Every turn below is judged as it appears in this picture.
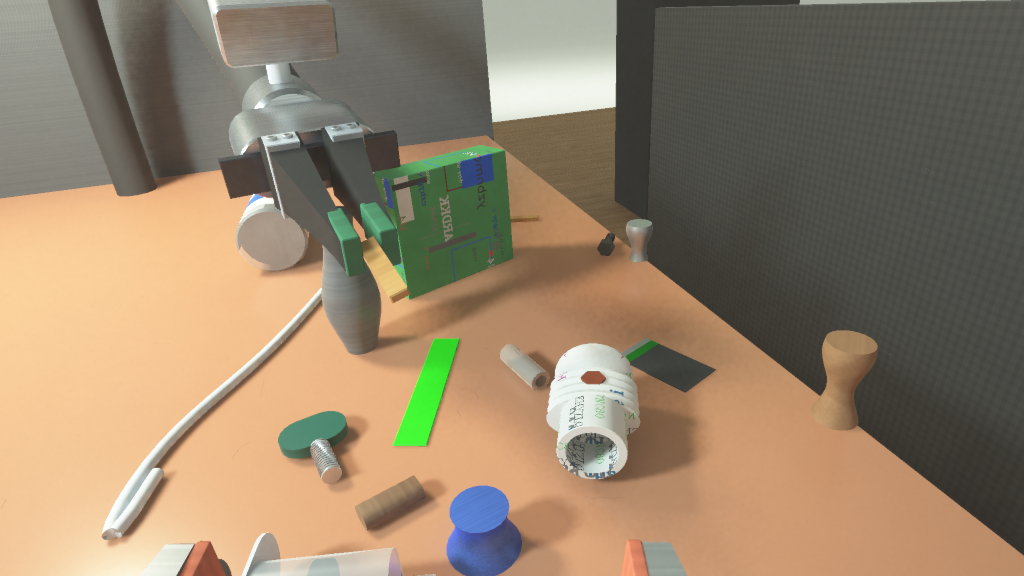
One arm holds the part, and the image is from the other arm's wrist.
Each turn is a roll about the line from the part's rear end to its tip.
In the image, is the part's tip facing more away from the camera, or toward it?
toward
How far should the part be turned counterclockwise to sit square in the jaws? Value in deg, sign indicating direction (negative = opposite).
-14.6
